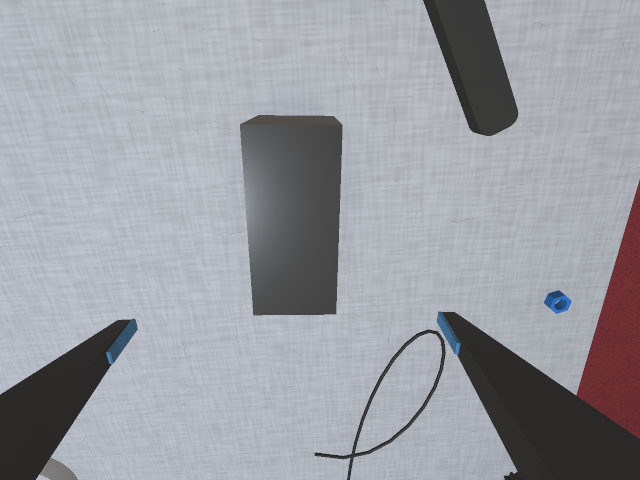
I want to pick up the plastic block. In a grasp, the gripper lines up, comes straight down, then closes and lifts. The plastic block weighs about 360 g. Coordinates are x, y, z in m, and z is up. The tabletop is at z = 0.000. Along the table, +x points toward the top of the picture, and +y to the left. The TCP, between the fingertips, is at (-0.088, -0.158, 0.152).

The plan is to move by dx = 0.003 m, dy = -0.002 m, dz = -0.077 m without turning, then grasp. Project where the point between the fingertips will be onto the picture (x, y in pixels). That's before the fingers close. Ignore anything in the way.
(299, 231)

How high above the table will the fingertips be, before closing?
0.076 m

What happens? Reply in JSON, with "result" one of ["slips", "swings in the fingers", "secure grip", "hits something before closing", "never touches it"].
{"result": "never touches it"}
